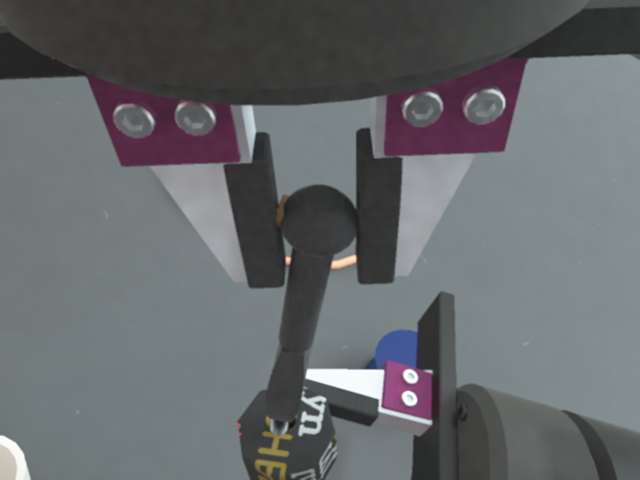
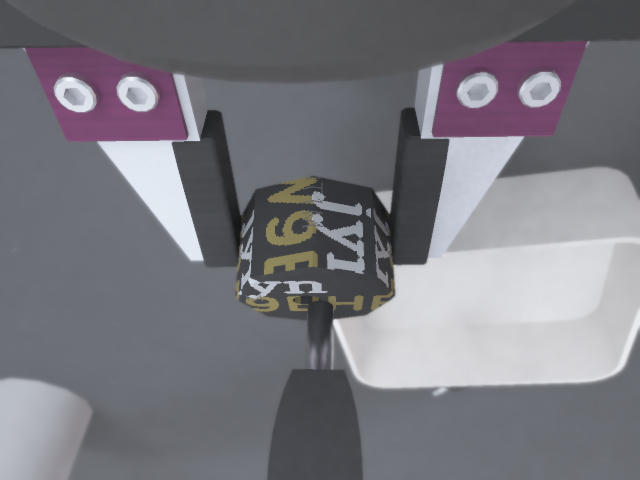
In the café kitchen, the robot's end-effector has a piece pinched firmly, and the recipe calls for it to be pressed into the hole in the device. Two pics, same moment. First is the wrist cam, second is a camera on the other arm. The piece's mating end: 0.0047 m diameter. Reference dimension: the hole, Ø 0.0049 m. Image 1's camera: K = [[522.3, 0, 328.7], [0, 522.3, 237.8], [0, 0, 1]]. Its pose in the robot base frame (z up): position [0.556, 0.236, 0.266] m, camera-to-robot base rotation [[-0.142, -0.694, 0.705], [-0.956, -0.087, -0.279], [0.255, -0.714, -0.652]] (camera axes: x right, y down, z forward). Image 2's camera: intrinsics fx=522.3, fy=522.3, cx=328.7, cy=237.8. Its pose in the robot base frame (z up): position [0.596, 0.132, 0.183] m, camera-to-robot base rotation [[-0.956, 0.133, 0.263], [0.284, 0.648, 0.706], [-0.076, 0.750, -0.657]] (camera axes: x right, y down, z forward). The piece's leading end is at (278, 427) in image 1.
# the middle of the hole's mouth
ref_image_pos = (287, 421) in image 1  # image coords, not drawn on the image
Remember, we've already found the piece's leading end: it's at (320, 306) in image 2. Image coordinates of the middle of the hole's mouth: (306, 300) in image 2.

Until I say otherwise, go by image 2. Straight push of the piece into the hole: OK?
No. Tilt the piece's tail end 11° away from the viewer, pivoting on its tip. Move the piece 2 mm to the left and 2 mm toward the viewer. Then push it straight in.
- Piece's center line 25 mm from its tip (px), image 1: (287, 381)
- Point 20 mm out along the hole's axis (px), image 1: (280, 384)
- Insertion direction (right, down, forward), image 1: [0.03, 0.71, 0.70]
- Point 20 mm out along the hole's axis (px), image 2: (305, 420)
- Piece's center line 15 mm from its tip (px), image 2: (318, 389)
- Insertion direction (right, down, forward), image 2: [-0.01, -0.91, 0.42]
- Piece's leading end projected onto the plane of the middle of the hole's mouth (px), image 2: (320, 303)
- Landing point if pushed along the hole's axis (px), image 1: (278, 428)
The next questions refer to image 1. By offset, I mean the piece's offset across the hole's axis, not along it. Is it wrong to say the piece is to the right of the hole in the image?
Yes
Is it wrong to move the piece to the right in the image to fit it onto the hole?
No
